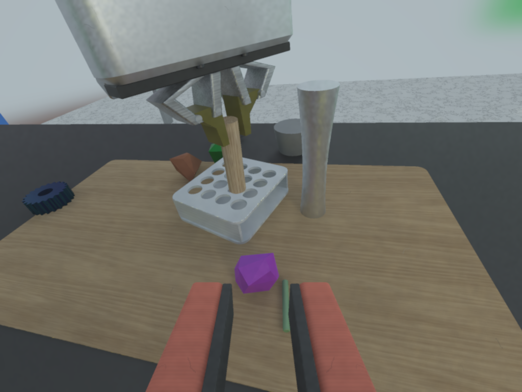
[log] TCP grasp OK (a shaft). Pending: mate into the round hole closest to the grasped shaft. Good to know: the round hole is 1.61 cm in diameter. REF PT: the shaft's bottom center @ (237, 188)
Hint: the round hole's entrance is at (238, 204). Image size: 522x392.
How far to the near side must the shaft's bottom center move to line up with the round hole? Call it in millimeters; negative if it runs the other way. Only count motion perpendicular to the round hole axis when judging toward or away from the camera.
-3.2
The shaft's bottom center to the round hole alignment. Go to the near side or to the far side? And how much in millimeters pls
3.2 mm to the far side
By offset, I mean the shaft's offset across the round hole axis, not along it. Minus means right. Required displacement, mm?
1.7 mm
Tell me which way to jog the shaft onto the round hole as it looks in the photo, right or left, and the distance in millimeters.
Left, 1.7 millimeters
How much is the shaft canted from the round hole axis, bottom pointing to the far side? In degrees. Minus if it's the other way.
+2
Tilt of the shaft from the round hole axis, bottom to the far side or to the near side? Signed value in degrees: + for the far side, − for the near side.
+2
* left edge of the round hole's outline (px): (230, 206)
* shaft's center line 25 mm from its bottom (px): (233, 164)
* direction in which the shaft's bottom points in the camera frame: [0.06, 0.77, 0.63]
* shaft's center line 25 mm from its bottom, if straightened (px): (232, 164)
